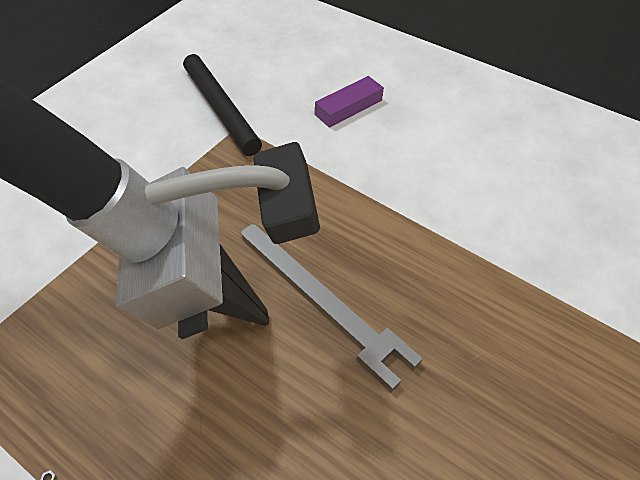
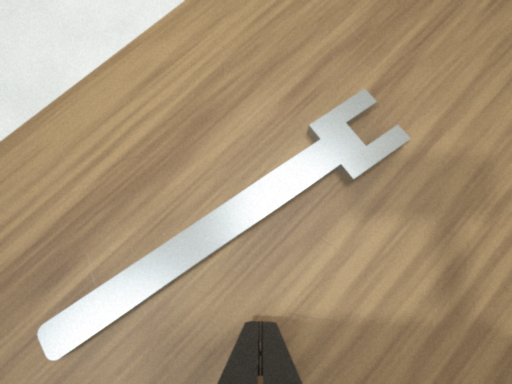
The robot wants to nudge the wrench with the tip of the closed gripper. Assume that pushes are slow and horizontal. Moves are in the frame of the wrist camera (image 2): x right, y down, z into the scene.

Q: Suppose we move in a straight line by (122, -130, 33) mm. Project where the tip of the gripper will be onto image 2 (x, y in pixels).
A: (457, 89)

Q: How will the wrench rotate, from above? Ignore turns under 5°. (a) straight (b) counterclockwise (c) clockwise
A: a
